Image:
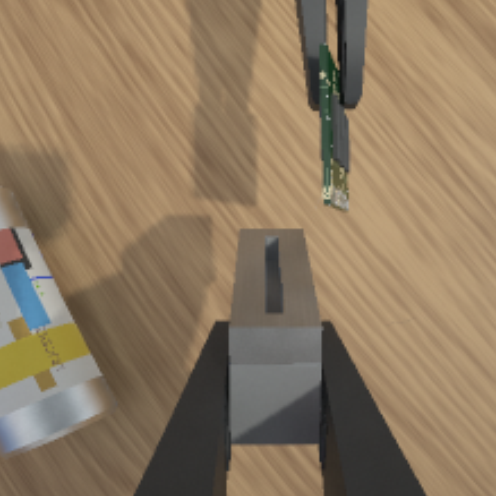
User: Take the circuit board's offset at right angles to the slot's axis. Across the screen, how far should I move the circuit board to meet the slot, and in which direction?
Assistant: 13.7 mm to the left

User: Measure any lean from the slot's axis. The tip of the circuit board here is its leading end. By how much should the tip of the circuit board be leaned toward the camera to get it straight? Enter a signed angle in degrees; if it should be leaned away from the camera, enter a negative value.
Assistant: -17°

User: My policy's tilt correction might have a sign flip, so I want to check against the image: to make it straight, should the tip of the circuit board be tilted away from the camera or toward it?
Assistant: The tip should be tilted away from the camera.

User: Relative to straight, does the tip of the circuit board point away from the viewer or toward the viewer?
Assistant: toward

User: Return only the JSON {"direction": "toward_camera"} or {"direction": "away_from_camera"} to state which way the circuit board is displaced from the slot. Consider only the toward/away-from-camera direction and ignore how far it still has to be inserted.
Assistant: {"direction": "away_from_camera"}

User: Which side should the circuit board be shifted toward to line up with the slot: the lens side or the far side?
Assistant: the lens side
